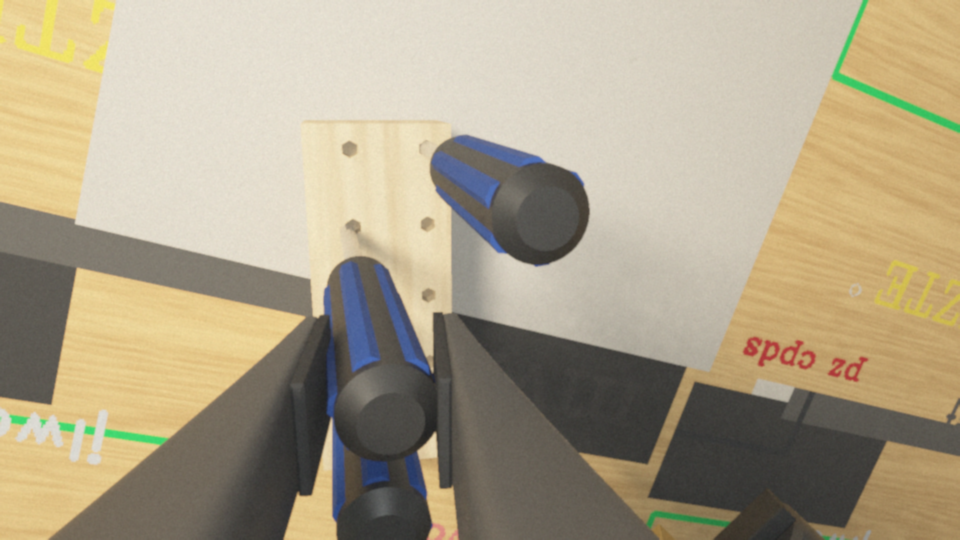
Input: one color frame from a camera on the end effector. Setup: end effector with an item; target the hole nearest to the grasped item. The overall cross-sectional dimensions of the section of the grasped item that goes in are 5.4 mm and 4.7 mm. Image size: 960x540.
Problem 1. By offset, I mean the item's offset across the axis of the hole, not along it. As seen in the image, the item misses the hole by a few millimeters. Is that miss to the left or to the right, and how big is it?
To the left, 2.2 mm
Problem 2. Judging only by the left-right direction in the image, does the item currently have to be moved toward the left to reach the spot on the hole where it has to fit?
No
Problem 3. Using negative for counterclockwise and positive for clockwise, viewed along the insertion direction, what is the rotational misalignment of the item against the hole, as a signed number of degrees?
-14°
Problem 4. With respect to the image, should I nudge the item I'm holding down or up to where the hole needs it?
up
